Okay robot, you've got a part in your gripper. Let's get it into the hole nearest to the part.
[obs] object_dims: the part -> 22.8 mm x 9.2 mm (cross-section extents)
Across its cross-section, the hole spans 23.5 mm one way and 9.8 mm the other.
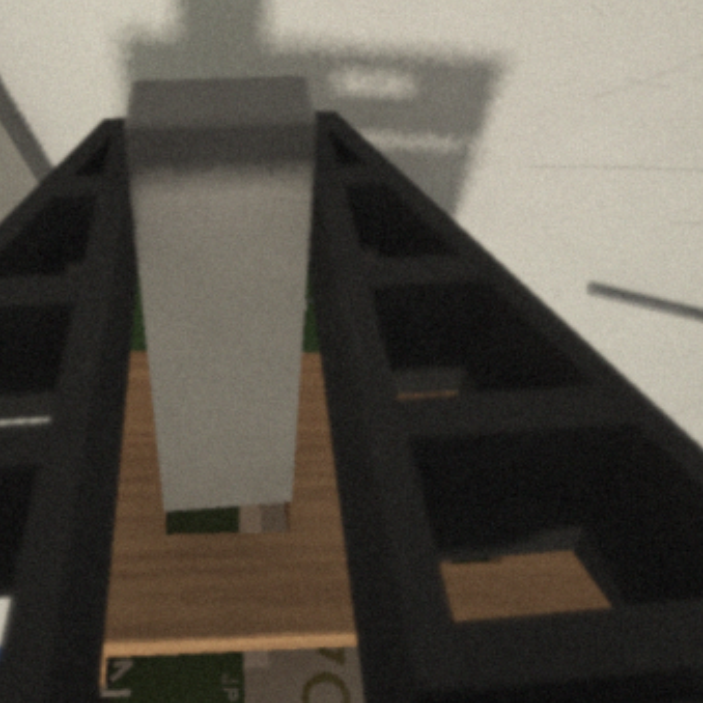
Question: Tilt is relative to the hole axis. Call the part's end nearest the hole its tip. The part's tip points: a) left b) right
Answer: b
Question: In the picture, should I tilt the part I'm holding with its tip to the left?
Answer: Yes
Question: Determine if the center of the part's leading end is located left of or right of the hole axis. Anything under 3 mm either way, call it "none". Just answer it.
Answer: none
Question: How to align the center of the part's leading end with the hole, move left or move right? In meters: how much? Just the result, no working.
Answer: right, 0.0010 m
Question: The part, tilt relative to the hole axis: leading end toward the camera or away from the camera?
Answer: away
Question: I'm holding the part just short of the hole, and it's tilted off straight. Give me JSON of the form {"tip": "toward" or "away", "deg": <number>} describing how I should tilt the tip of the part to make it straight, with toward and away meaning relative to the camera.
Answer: {"tip": "toward", "deg": 1.6}
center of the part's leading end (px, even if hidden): (227, 480)
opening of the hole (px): (228, 503)
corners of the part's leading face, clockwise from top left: (171, 461), (283, 453), (287, 499), (168, 508)
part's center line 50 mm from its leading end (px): (224, 306)
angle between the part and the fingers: 90.0°
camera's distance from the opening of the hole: 16.8 cm
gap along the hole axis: 0.0083 m
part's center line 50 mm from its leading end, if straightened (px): (262, 305)
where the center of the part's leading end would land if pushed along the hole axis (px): (223, 503)
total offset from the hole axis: 0.0010 m
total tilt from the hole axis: 6.5°
